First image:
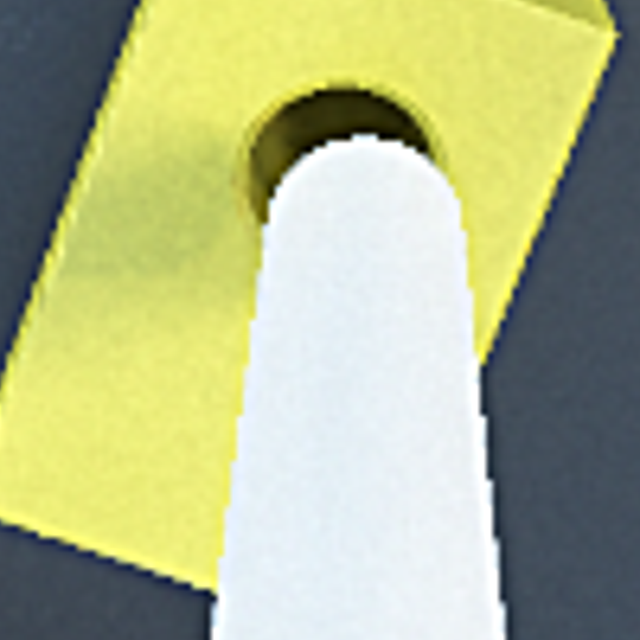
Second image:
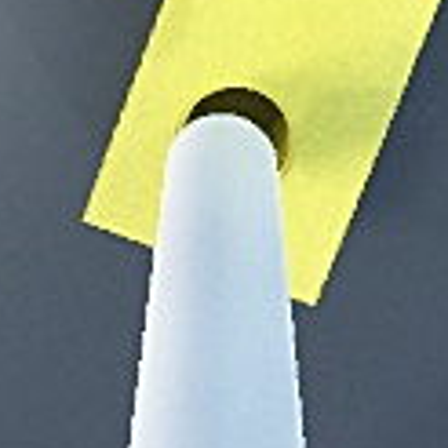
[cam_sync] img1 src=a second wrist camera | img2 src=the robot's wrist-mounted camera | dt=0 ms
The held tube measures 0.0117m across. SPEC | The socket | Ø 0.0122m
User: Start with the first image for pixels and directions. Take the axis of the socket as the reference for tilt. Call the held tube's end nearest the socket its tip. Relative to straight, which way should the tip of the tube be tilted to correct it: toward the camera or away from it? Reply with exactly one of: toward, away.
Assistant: toward
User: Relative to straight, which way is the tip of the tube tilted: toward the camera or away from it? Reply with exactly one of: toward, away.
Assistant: away
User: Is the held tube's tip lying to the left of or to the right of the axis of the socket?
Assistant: Right
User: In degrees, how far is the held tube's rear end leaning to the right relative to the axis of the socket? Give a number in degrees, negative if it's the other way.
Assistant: -1
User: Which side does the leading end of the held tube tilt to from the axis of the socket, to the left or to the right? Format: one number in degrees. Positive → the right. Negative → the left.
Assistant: 1
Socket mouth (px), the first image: [341, 182]
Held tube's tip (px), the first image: [364, 232]
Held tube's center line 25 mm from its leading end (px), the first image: [362, 384]
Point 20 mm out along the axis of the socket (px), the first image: [343, 294]
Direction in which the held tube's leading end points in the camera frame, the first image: [0.00, -0.20, 0.98]
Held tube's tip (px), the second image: [221, 167]
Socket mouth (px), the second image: [235, 141]
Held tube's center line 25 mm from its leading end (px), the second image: [220, 257]
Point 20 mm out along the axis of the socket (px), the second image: [232, 198]
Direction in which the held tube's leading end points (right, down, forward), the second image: [0.00, -0.20, 0.98]
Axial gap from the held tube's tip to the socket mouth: 10 mm
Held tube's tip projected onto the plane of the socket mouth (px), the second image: [223, 141]
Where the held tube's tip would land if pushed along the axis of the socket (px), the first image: [362, 182]
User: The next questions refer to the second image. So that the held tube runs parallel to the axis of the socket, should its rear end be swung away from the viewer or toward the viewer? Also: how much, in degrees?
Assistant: 1° toward
